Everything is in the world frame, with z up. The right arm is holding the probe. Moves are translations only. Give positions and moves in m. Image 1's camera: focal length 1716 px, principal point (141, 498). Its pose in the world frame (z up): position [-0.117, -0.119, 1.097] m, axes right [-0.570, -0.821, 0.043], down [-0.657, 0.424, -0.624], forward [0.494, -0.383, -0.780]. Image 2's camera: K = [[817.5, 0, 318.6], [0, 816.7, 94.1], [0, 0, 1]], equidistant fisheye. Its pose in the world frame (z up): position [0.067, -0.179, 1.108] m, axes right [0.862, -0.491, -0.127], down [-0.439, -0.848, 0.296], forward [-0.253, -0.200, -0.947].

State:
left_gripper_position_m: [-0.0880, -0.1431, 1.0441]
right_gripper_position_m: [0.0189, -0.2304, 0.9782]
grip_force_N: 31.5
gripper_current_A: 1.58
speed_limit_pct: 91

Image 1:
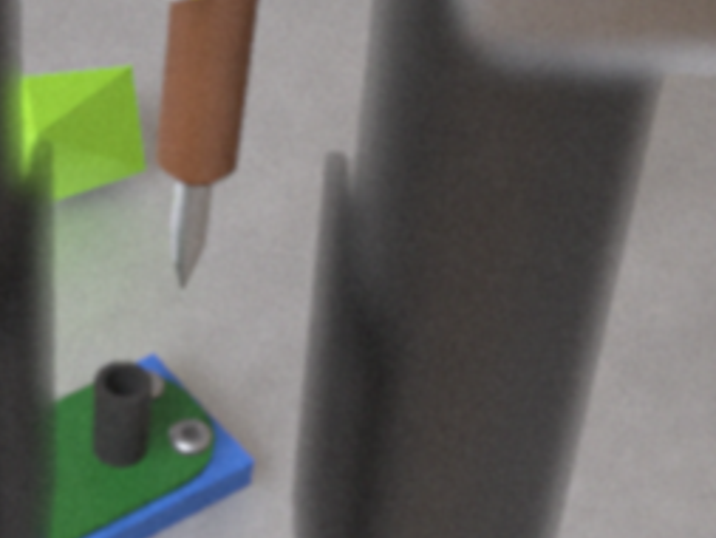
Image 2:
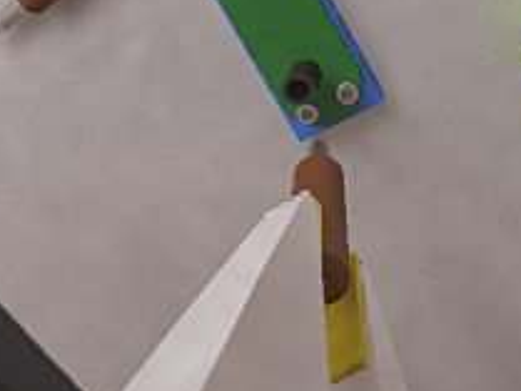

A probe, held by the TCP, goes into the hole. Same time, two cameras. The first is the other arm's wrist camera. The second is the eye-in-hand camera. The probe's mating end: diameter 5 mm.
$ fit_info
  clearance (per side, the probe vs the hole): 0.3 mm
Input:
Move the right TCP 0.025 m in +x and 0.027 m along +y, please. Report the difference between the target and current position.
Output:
[0.0250, 0.0270, 0.0000]
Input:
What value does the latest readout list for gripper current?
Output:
1.58 A
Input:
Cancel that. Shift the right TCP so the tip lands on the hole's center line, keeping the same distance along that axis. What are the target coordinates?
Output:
[0.0173, -0.2200, 0.9782]
